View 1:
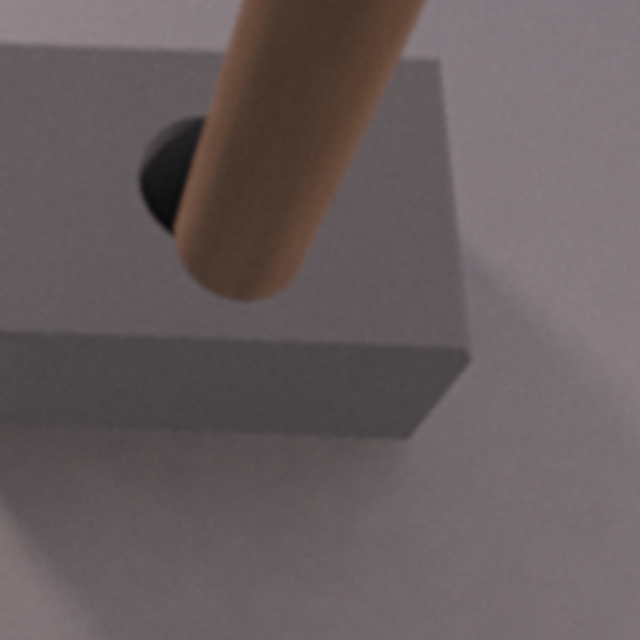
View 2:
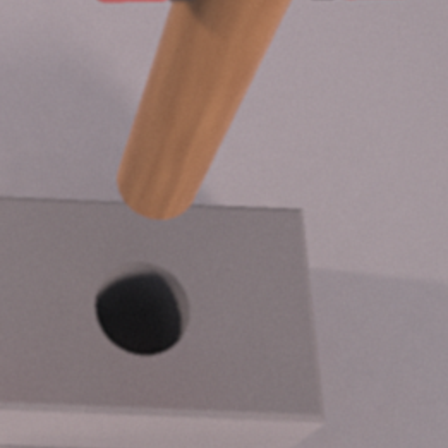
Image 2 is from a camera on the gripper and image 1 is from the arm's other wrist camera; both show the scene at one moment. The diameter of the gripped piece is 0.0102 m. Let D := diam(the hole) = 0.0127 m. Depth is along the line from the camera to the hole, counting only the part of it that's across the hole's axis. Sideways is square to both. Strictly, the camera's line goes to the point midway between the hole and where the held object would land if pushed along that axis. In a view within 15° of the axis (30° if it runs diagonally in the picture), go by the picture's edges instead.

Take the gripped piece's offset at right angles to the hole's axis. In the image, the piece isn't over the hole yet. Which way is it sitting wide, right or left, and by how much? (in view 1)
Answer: Right, 4.0 mm
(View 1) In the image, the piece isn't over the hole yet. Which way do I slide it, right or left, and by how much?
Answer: Left, 4.0 mm
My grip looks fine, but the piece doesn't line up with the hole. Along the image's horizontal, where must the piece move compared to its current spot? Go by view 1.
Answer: To the left of it.
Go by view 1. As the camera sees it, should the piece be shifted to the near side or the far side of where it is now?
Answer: the far side
